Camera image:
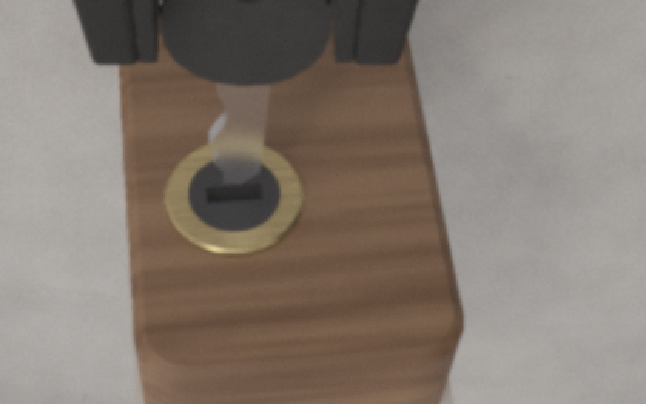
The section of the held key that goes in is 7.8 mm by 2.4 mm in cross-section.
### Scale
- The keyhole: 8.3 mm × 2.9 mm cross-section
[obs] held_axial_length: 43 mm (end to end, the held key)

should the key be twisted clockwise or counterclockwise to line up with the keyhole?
counterclockwise
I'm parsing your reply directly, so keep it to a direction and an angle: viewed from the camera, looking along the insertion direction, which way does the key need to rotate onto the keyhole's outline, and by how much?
counterclockwise 5°
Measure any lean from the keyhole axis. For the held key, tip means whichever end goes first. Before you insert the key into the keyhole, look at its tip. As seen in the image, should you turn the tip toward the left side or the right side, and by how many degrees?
The right side, 4 degrees
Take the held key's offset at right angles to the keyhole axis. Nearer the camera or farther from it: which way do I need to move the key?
Nearer the camera.
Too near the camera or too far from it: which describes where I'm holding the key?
Too far from it.
